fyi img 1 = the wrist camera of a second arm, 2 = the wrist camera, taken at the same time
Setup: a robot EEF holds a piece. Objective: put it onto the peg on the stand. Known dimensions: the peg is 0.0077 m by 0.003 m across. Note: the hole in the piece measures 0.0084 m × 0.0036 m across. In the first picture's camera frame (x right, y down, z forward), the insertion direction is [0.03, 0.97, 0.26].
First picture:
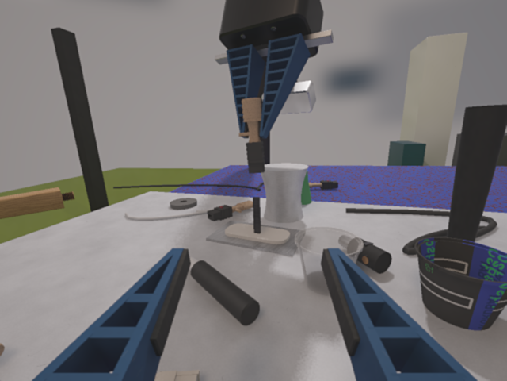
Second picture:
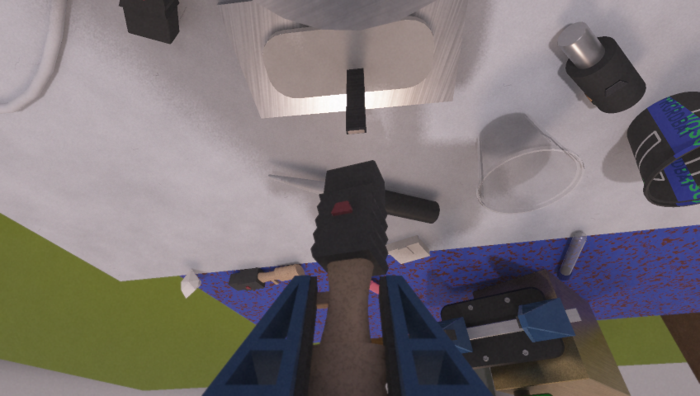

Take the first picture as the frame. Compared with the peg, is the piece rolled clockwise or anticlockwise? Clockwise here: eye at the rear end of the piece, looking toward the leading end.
Anticlockwise

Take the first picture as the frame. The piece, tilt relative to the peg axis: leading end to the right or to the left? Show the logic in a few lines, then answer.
Leading end at (257,172)
50 mm back along its center line: (253,123)
If it were straight, that would be at (255,123)
The difference has a component of 2.4 px to the left
At about 0.98 px/mm, that's 2.4 / 0.98 = 2.4 mm
Its rear end leans asin(2.4 / 50) = 3° that way, so its leading end points to the right
Final answer: Right

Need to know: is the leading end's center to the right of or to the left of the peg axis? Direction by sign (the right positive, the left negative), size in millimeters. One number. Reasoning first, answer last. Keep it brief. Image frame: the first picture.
Leading end at (257,172), peg at (256,197)
Gap along the axis ≈ 26.5 mm
Pushed straight on, it lands at (257,196)
Its miss has a component of 1.5 px to the right
Scale that way ≈ 0.91 px/mm
Offset = 1.5 / 0.91 = 1.6 mm
Final answer: +1.6

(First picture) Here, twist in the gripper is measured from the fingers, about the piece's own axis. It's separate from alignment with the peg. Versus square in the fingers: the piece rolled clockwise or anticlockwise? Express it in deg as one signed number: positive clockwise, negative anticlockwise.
-21

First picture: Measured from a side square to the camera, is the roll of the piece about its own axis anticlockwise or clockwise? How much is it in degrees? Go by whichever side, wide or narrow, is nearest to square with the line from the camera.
Hard to tell from this view: somewhere between 22° clockwise and 9° anticlockwise. A closer look or another angle would help.

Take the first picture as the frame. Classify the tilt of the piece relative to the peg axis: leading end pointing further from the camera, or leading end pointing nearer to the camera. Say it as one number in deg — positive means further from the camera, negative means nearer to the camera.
-1

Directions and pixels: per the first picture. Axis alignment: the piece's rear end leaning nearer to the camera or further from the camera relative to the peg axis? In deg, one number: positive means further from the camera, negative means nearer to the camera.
+1

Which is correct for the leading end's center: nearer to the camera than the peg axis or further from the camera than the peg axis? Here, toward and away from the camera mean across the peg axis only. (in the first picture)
Further
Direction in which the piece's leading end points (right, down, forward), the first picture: [0.08, 0.97, 0.23]
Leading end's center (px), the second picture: (355,176)
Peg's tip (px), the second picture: (356,131)
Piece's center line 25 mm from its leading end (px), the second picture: (351,243)
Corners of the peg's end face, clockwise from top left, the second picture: (347,131), (364,129), (364,132), (348,134)
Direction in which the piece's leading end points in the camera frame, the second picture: [0.06, -0.78, 0.62]
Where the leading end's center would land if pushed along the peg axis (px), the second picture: (355,123)

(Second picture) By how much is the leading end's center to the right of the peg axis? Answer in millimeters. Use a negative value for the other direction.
-0.2
